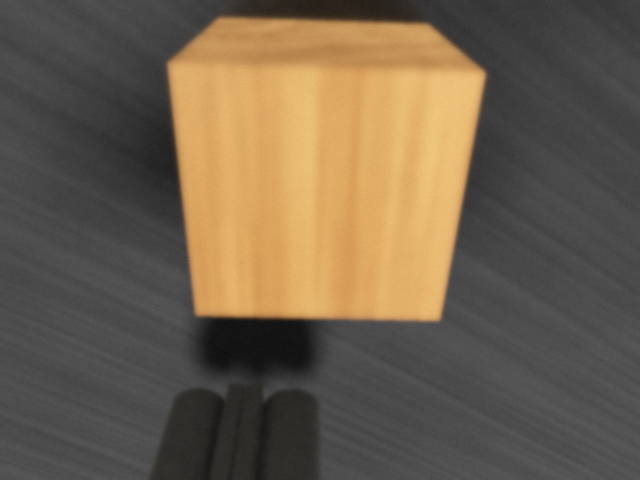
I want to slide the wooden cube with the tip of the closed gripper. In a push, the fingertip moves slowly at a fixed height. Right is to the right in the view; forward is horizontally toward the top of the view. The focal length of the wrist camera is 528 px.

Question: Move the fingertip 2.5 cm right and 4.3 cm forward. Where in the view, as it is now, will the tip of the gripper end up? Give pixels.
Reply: (445, 141)

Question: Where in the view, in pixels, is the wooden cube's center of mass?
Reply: (321, 158)

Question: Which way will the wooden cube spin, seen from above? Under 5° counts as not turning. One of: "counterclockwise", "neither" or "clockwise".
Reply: counterclockwise

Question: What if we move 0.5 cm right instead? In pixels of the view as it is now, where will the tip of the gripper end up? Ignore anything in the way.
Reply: (283, 413)
